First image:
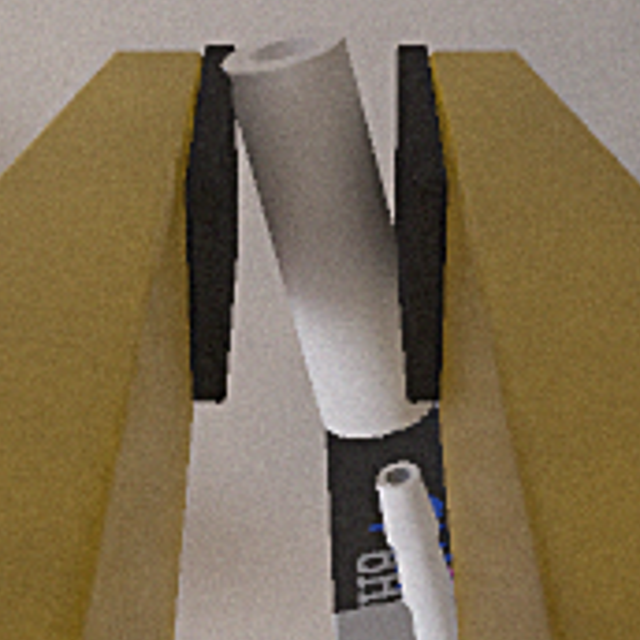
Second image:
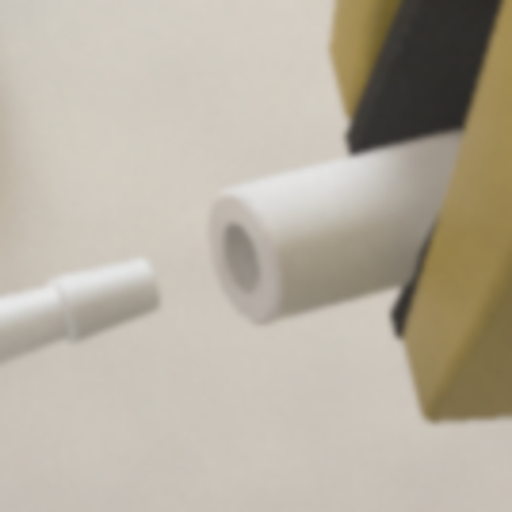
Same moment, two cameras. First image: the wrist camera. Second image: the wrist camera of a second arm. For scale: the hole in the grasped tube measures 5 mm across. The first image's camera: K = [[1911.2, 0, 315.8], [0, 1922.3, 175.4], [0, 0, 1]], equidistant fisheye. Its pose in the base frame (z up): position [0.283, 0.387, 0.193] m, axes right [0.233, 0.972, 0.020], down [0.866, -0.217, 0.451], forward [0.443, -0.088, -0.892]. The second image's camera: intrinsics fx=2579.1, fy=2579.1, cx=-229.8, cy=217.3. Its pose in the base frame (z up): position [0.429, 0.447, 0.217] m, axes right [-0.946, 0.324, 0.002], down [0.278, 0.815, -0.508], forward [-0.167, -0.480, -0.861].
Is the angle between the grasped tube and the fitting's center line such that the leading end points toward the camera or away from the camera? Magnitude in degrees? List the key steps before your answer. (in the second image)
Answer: Leading end at [240, 258]
10 mm back along its center line: [367, 224]
If it were straight, that would be at [372, 217]
The difference has a component of 6.4 px away from the camera
At about 5.54 px/mm, that's 6.4 / 5.54 = 1.2 mm
Its back end leans asin(1.2 / 10) = 7° that way, so its leading end points toward the camera
Final answer: 7 degrees toward
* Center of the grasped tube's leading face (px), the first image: [380, 409]
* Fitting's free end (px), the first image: [397, 475]
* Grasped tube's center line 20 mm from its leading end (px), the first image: [320, 187]
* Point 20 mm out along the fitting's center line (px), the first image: [344, 274]
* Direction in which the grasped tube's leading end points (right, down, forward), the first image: [0.25, 0.91, 0.33]
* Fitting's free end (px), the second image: [149, 285]
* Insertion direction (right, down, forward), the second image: [-0.95, 0.28, -0.17]
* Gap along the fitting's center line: 6.8 mm
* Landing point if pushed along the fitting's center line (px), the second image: [149, 286]
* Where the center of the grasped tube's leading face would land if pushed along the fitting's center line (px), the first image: [398, 475]
